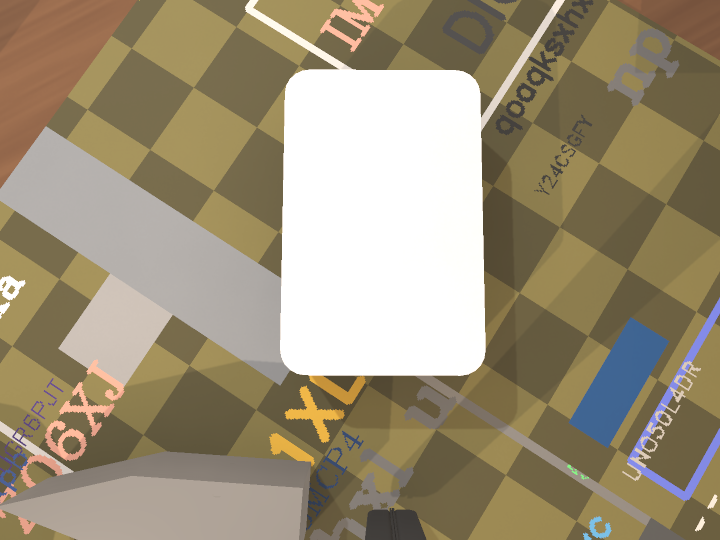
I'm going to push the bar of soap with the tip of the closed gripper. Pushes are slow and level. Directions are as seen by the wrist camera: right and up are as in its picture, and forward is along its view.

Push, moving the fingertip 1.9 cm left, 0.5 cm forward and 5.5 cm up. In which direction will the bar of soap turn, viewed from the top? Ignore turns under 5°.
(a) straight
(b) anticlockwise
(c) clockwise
c

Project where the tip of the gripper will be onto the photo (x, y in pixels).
(332, 336)

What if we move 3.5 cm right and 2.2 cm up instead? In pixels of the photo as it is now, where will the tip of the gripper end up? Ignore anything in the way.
(505, 446)

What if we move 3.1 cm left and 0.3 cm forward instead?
(293, 511)

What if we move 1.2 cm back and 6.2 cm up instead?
(394, 318)
